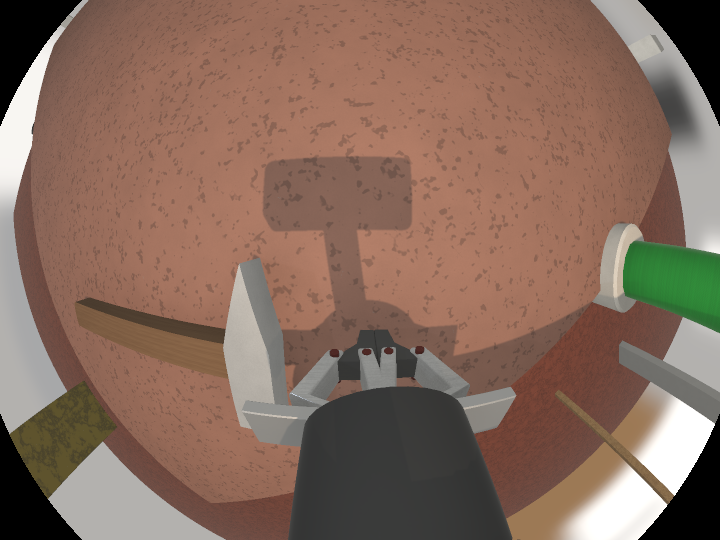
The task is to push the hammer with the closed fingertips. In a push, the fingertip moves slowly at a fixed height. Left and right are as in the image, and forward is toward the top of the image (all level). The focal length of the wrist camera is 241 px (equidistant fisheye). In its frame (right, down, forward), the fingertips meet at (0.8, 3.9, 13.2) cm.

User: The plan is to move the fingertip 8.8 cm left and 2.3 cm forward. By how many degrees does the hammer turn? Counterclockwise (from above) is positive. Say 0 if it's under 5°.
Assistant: 36
